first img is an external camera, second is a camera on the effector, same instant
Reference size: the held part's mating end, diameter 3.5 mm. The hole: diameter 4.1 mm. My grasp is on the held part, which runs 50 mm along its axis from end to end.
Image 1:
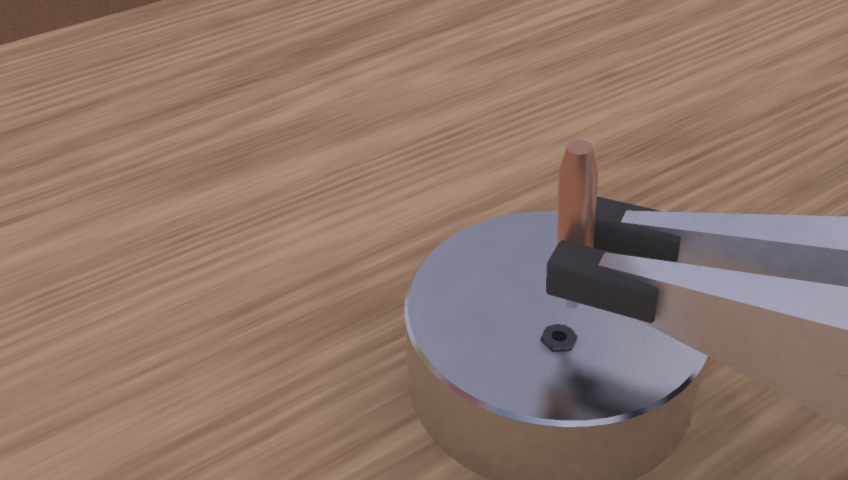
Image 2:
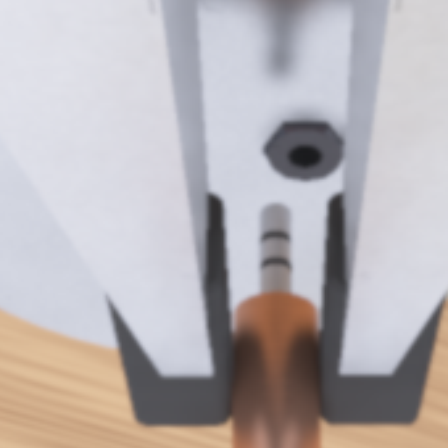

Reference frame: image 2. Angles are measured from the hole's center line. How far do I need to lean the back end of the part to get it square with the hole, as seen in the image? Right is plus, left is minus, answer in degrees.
-2°
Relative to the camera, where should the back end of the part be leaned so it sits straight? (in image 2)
Toward the camera
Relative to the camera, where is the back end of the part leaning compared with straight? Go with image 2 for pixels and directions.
Away from the camera
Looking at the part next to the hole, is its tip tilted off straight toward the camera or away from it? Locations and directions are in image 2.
Its tip is tilted off toward the camera.
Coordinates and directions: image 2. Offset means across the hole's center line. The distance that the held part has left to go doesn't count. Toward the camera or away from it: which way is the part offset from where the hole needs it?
Toward
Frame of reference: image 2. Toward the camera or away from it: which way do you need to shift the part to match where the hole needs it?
Away
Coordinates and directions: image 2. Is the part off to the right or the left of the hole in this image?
The left
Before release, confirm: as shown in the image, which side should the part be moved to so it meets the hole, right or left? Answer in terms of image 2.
Right
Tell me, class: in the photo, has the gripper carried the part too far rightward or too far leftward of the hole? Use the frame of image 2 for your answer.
It has carried it too far leftward.
